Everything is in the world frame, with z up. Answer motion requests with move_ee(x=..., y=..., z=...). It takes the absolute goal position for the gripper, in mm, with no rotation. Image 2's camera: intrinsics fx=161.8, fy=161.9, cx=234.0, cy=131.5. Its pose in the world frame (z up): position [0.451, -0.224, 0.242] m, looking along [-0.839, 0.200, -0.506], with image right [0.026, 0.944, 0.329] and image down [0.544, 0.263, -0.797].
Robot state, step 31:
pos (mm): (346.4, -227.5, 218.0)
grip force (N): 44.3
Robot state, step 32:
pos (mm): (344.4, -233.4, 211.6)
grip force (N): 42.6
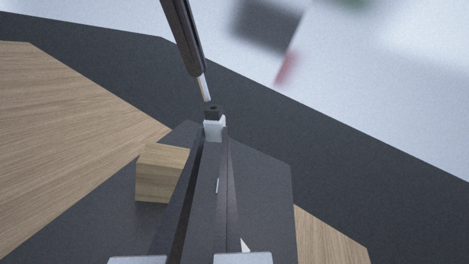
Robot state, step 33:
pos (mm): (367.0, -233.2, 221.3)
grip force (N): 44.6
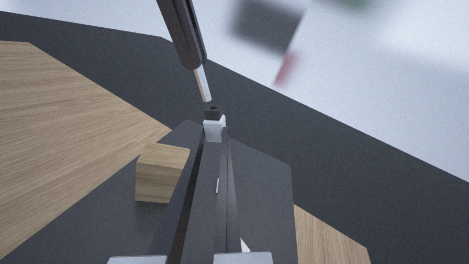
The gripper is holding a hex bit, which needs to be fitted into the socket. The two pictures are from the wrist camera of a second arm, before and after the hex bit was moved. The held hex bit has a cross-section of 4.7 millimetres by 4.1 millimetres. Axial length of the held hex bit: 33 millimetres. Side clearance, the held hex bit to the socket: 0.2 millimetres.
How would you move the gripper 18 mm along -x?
move_ee(x=349.0, y=-233.2, z=221.3)
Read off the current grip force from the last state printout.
44.6 N
